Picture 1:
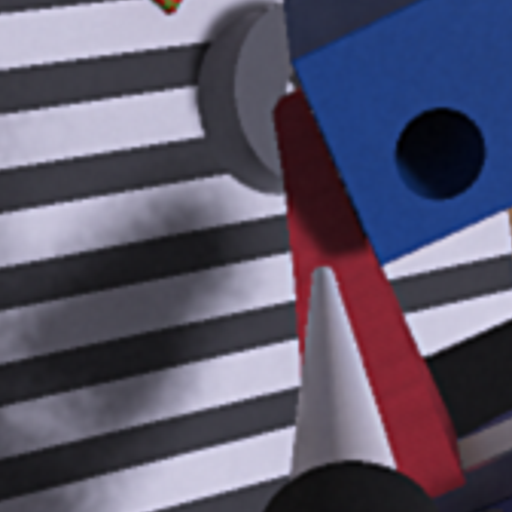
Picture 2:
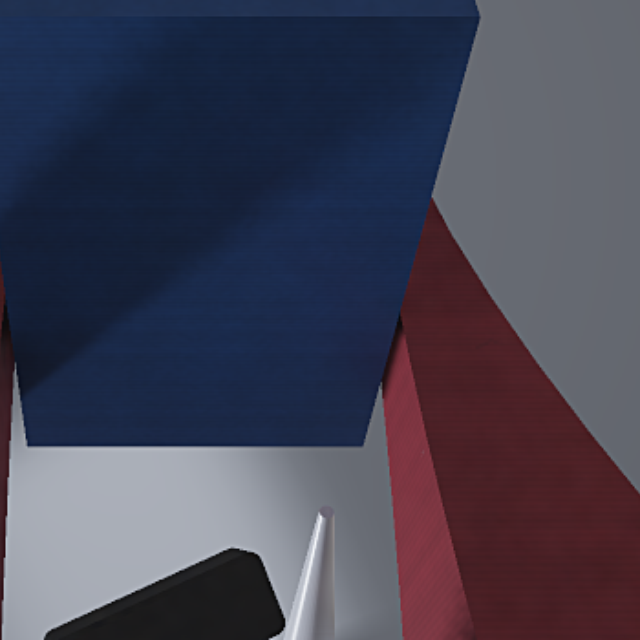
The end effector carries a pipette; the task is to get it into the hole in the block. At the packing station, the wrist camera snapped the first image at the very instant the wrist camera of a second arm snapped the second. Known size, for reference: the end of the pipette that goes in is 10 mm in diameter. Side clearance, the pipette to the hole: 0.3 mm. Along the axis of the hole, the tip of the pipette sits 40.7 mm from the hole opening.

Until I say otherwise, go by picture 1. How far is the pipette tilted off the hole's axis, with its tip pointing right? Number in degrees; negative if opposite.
0
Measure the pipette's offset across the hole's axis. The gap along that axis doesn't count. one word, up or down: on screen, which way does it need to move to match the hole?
up
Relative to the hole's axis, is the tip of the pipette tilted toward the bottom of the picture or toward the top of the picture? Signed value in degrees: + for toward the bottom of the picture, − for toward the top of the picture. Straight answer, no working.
-5
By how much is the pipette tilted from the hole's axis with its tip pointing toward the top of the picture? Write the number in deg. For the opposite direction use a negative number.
5
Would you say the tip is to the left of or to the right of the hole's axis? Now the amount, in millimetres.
Left, 15.2 mm
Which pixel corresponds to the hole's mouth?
[440, 154]
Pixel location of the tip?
[322, 275]
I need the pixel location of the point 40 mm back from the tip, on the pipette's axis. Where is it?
[342, 472]
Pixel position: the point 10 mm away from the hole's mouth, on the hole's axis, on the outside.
[448, 177]
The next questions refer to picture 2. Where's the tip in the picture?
[326, 512]
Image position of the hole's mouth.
[241, 370]
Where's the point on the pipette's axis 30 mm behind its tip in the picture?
[312, 620]
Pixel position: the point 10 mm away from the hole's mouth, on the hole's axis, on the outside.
[235, 421]
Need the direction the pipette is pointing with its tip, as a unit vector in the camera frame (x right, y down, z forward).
[-0.04, -0.75, -0.66]
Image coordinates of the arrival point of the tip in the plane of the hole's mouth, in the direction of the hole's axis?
[371, 332]
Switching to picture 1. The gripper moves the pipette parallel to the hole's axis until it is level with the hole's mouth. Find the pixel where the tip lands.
[309, 168]
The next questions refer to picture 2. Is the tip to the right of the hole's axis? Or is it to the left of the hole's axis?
Right
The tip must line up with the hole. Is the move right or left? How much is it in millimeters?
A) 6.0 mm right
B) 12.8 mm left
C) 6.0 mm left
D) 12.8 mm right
B
